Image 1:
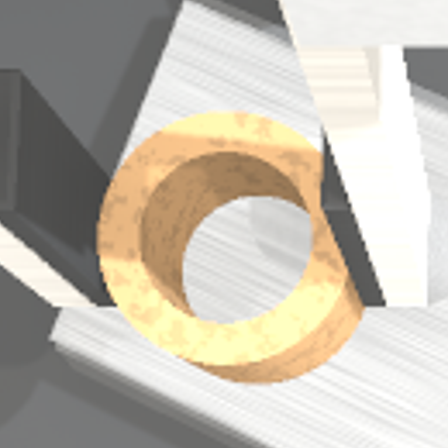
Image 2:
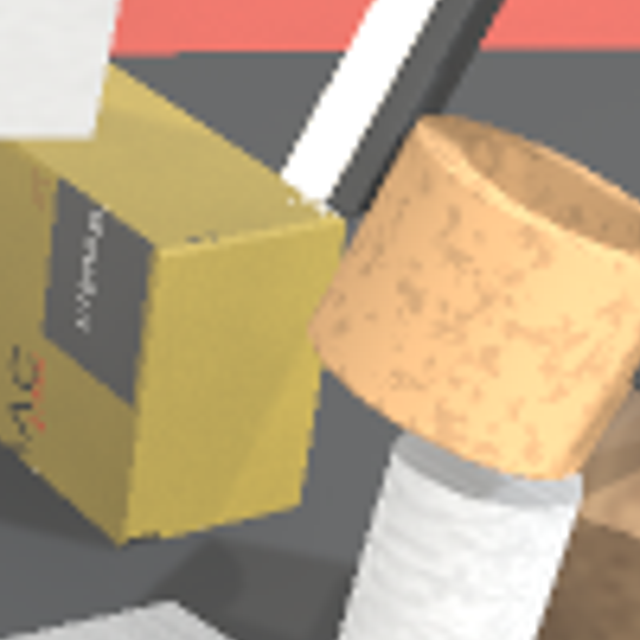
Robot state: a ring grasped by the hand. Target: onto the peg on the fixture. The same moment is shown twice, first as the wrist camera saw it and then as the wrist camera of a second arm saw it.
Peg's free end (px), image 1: [314, 208]
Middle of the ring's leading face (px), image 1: [259, 272]
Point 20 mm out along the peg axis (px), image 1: [237, 177]
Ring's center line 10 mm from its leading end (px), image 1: [240, 252]
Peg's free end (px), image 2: [489, 465]
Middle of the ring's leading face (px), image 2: [443, 395]
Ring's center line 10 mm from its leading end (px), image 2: [511, 278]
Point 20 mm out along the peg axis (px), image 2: [565, 218]
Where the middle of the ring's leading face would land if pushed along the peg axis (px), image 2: [419, 479]
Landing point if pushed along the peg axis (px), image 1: [284, 278]
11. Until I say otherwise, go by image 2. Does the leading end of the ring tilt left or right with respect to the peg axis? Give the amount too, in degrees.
Left, 13 degrees
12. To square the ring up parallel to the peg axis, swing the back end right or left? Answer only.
Left
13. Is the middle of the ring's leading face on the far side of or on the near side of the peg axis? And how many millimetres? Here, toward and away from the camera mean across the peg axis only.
Near side, 6 mm
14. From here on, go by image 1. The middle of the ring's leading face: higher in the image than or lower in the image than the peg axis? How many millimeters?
Lower, 8 mm
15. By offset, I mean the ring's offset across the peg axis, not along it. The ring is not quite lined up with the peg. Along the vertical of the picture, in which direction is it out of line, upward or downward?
Downward
